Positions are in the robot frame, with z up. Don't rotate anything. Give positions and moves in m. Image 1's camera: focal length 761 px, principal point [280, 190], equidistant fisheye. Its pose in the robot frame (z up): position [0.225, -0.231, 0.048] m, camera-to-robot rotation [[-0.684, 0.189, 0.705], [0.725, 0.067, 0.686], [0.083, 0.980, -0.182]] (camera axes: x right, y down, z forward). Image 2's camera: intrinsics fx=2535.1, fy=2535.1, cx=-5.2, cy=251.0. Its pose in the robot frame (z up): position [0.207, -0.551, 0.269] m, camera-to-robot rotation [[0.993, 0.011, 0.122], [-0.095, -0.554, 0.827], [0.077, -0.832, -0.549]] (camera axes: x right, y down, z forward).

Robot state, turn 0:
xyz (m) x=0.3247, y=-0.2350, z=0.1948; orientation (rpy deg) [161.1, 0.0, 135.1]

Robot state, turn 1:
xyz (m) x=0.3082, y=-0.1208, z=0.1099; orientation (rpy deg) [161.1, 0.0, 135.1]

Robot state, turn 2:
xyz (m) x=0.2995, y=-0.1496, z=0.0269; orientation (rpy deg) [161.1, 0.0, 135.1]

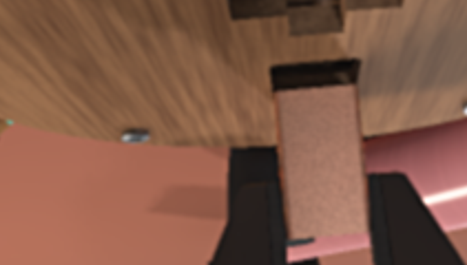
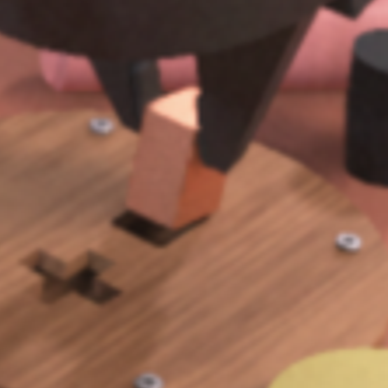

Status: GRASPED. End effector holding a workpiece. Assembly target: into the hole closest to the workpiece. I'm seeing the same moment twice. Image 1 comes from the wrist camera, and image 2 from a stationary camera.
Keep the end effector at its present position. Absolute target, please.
x=0.2995, y=-0.1496, z=0.0269
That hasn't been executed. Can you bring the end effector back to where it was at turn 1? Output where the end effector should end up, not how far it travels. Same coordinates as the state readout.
x=0.3082, y=-0.1208, z=0.1099
